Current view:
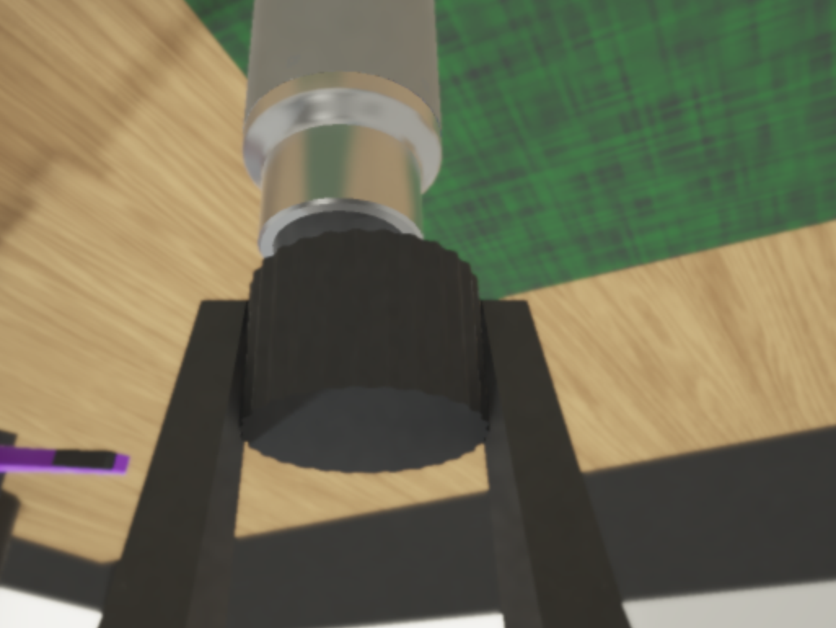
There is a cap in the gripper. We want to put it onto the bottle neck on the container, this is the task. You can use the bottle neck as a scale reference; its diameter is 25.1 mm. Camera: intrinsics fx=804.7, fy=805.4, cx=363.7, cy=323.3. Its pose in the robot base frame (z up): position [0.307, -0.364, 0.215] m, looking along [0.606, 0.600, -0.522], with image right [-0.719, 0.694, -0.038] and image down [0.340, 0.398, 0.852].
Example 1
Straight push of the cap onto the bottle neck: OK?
No. Shift the cap 0.003 m left and 0.008 m to the far side. Then slide it straight on.
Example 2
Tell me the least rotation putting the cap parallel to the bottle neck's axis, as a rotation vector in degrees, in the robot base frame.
[0, 0, 0]
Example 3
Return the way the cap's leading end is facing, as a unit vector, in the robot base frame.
[-0.02, -0.07, -1.00]
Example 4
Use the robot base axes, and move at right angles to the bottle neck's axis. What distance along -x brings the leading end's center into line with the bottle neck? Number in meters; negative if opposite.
-0.008
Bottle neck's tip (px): (340, 250)
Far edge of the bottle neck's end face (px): (341, 291)
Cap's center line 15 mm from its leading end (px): (364, 396)
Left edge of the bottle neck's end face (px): (261, 250)
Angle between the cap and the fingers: 17°
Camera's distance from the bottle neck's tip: 12.2 cm
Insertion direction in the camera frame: [0.00, -0.88, 0.47]
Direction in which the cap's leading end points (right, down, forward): [0.00, -0.88, 0.47]
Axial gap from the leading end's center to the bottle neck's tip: 0.012 m
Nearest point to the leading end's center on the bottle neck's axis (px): (339, 322)
